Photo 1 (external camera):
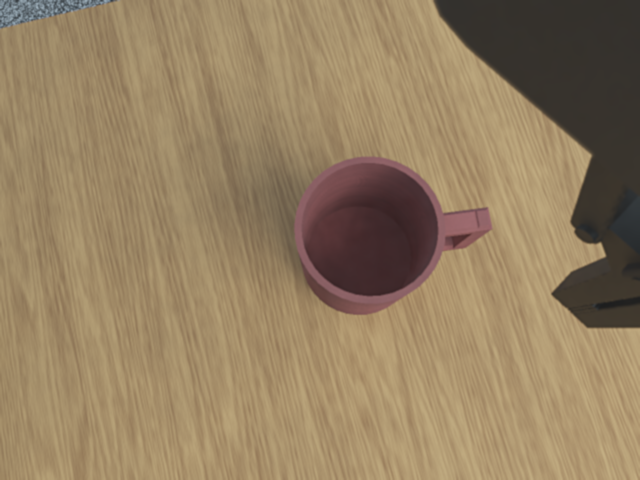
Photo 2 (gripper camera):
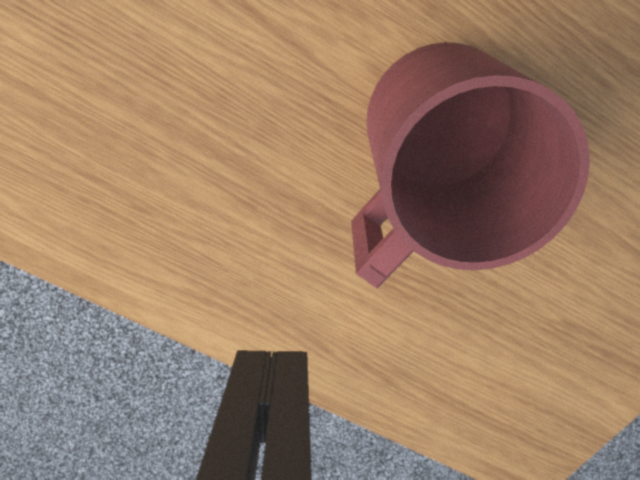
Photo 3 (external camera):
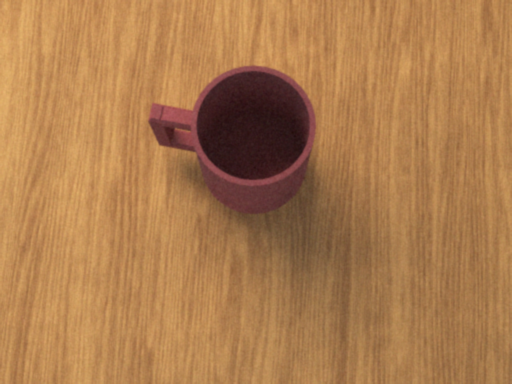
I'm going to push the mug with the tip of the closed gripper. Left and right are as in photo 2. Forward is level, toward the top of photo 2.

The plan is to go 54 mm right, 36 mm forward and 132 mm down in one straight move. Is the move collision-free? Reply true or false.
false
